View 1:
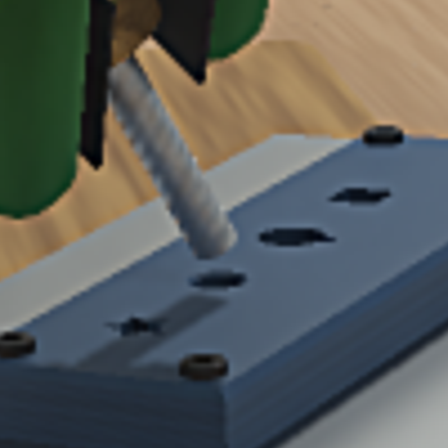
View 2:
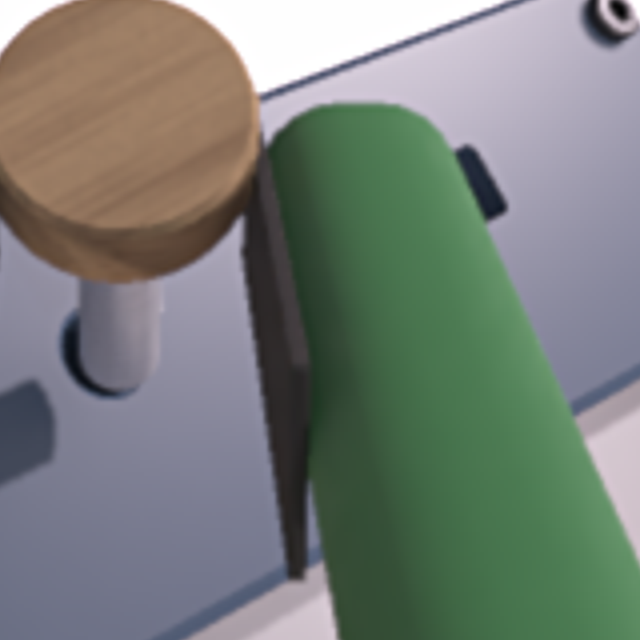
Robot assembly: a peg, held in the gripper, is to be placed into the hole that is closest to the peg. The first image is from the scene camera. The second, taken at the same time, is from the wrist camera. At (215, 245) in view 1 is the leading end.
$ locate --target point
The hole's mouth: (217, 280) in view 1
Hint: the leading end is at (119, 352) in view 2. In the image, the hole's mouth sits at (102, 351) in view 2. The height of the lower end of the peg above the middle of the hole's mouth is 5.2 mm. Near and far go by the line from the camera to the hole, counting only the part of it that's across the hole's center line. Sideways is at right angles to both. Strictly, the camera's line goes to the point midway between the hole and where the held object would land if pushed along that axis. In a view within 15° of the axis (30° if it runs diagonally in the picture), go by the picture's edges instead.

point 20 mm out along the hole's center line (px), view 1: (211, 122)
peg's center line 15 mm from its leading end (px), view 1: (161, 150)
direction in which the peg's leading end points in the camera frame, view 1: [0.45, 0.75, 0.48]
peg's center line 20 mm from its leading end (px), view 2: (119, 239)
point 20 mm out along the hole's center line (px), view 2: (239, 255)
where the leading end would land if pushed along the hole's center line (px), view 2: (86, 375)
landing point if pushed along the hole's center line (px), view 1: (217, 285)

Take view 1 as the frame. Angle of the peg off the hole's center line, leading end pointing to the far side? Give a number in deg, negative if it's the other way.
16

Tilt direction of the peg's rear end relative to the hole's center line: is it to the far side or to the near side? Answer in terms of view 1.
near side

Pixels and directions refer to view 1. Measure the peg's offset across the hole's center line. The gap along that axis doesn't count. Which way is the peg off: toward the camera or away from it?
Toward the camera, 2.6 mm.

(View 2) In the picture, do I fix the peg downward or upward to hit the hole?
Fix it upward in the picture.

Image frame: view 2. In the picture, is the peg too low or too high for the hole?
It's too low in the picture.
